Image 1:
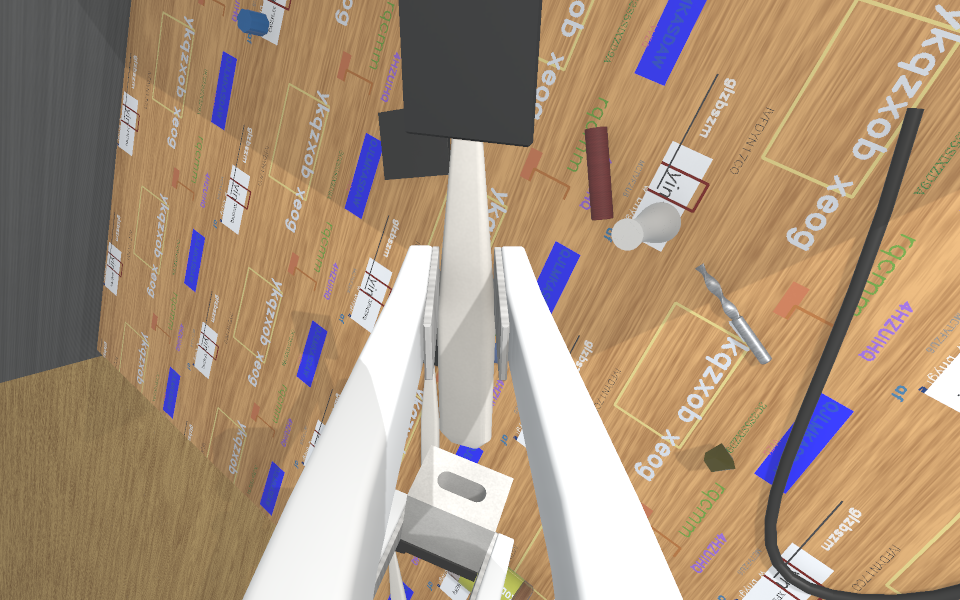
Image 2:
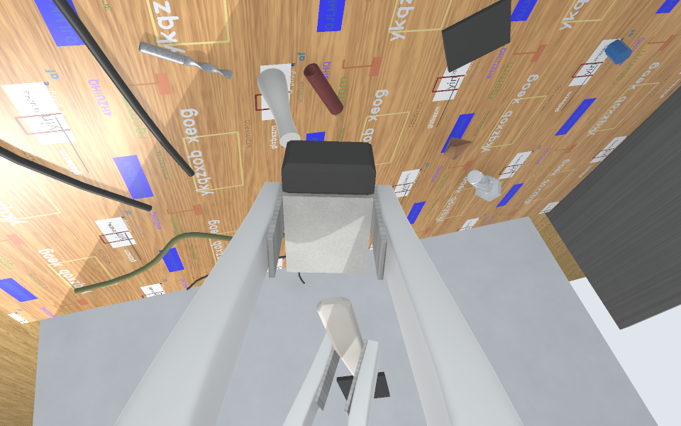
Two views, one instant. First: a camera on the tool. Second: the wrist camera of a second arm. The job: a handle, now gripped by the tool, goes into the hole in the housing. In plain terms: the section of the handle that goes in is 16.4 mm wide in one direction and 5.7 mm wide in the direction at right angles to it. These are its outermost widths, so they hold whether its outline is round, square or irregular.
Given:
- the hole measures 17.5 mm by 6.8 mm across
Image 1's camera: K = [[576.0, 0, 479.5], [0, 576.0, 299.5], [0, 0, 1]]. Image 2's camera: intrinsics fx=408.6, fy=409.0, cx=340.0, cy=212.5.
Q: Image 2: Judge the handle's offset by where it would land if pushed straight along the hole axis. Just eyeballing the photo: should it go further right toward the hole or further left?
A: It should go further left.

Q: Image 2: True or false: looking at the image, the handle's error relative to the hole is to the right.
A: True

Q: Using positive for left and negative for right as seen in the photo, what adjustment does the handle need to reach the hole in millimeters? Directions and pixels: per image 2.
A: +3 mm

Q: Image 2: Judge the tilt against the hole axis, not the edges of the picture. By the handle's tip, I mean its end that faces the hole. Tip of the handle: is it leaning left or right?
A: Left.

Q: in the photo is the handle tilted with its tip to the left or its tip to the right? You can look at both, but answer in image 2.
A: left

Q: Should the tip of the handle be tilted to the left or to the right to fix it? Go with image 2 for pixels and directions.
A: The tip should be tilted to the right.

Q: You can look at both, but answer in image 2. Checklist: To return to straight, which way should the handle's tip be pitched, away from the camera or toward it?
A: The tip should be pitched 12° away from the camera.

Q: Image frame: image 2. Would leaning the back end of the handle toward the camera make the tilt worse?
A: No
